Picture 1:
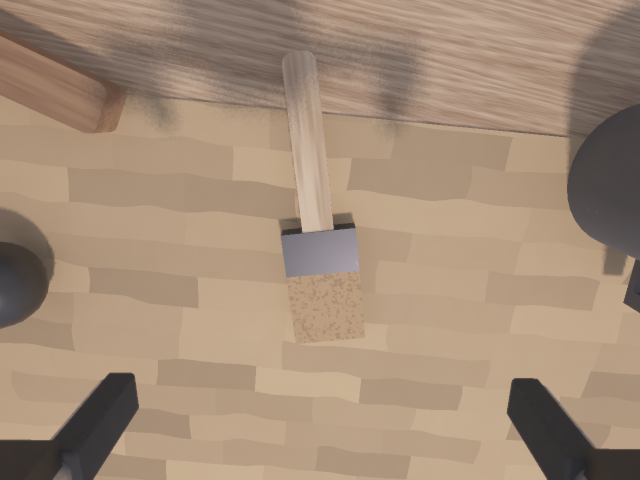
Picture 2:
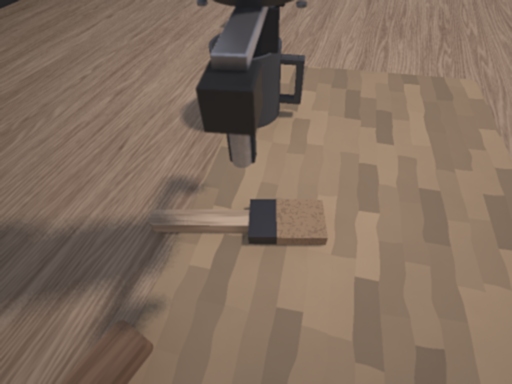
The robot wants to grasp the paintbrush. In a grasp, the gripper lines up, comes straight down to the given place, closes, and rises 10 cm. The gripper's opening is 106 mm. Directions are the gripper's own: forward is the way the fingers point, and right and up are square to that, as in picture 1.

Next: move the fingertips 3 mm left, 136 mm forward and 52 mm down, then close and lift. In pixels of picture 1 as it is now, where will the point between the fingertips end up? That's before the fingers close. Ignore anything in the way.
[318, 326]

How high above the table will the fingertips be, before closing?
5 mm

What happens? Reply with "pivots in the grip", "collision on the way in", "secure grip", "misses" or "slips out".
secure grip

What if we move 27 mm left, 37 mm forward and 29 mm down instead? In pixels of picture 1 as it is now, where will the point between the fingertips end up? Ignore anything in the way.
[253, 394]

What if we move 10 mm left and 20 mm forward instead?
[291, 354]

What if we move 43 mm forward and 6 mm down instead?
[322, 335]

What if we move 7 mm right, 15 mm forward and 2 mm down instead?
[345, 370]

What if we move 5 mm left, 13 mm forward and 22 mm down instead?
[307, 424]

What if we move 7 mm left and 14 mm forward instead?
[300, 365]

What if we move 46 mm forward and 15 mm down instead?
[321, 352]
